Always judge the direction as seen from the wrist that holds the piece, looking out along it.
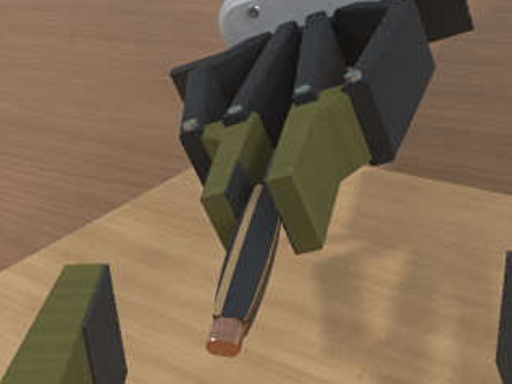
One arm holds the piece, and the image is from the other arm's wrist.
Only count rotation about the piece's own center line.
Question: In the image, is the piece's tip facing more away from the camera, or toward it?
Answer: Toward
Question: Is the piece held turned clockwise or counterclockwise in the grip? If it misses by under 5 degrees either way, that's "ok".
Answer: Counterclockwise
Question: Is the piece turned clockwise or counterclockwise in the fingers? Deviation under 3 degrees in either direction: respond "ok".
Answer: Counterclockwise
